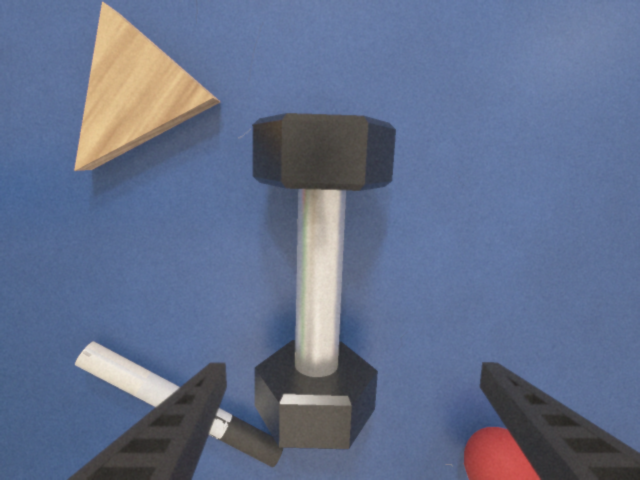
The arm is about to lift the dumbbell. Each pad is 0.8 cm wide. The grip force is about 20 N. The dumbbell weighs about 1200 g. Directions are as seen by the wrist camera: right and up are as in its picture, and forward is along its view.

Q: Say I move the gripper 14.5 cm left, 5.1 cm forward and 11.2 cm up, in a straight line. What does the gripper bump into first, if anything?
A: Nothing

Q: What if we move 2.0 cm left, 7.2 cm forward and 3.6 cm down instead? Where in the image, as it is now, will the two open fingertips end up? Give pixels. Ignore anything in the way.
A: (223, 393) and (376, 393)

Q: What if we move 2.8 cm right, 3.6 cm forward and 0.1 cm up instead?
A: (319, 339) and (510, 339)

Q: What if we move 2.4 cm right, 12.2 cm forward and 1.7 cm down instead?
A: (313, 330) and (434, 330)

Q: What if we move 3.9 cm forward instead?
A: (250, 339) and (438, 339)
